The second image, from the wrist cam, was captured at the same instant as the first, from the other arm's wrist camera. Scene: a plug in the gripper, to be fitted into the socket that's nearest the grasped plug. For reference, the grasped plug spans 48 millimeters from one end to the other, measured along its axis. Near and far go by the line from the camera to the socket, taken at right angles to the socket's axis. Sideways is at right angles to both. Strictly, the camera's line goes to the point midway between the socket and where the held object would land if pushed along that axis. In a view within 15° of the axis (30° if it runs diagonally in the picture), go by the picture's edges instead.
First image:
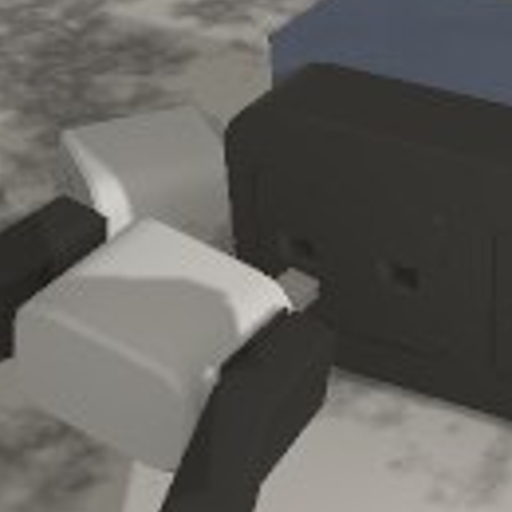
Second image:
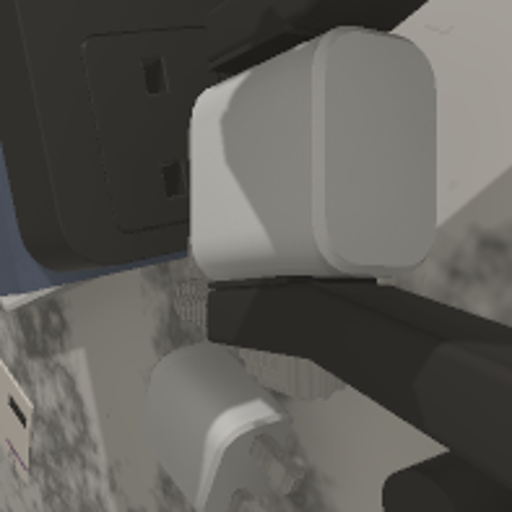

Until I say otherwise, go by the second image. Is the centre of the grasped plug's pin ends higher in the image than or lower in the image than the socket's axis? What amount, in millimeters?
16 mm lower
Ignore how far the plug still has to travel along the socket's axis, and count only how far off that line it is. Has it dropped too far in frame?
Yes
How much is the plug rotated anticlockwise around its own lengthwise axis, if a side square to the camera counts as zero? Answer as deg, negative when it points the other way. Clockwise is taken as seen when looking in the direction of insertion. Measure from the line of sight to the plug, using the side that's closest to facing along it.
-15.7
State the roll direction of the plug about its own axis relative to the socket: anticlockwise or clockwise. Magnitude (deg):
12.5 deg clockwise
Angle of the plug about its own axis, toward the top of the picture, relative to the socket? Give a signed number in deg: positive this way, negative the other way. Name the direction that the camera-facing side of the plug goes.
12.5
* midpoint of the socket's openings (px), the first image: (348,263)
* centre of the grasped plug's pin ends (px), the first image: (255,257)
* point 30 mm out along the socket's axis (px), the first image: (261,345)
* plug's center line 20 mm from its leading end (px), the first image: (194,309)
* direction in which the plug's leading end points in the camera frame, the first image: [0.43, -0.54, 0.73]
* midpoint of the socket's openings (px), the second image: (165,127)
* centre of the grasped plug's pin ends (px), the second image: (195,199)
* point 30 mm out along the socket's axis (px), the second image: (257,87)
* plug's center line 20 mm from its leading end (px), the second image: (259,182)
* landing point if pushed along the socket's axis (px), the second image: (176,204)
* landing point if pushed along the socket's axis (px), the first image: (275,239)
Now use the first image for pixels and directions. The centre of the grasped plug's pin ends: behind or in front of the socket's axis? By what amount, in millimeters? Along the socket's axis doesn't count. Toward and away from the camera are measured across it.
10 mm behind
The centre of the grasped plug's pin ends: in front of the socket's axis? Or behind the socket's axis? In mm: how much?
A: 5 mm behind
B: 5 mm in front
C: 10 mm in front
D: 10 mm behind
D
